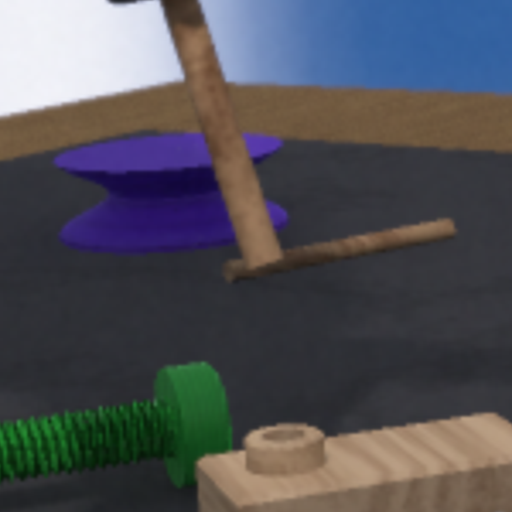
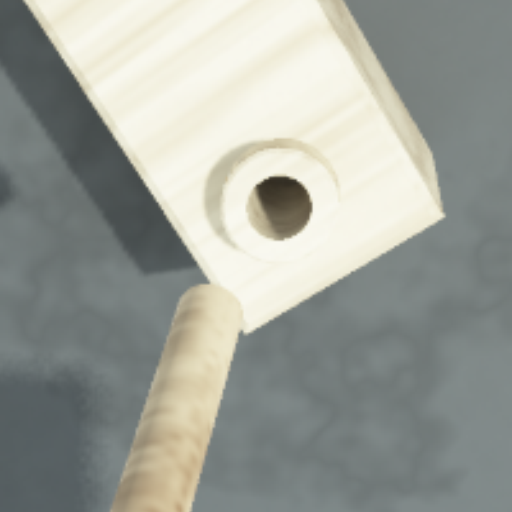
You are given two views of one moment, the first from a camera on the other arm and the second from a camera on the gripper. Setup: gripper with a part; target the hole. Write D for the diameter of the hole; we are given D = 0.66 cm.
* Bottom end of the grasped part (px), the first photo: (264, 263)
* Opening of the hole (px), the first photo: (283, 435)
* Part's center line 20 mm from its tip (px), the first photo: (223, 134)
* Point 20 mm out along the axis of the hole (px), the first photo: (274, 303)
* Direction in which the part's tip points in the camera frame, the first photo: [0.31, 0.95, 0.04]
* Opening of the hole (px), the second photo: (279, 208)
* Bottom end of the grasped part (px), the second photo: (210, 311)
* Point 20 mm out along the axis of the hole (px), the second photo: (268, 268)
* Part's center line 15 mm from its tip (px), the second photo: (177, 420)
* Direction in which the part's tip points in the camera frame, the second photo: [0.24, -0.70, 0.68]
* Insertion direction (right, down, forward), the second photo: [0.17, -0.48, 0.86]
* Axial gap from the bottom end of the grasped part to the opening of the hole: 25.0 mm
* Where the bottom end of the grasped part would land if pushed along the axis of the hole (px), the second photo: (232, 231)
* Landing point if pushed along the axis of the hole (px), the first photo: (277, 426)

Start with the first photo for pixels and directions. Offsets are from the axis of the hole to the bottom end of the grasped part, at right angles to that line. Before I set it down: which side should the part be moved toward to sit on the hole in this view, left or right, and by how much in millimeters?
Right, 0.9 millimeters

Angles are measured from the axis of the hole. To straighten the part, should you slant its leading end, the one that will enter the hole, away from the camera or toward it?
away

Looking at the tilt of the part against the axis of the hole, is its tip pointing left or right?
Right

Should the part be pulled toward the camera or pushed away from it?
pulled

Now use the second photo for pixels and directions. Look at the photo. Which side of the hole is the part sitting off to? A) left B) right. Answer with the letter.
A

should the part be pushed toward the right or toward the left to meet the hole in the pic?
toward the right

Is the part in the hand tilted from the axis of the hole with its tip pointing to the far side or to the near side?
Near side

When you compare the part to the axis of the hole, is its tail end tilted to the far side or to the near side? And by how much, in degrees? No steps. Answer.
17° to the far side
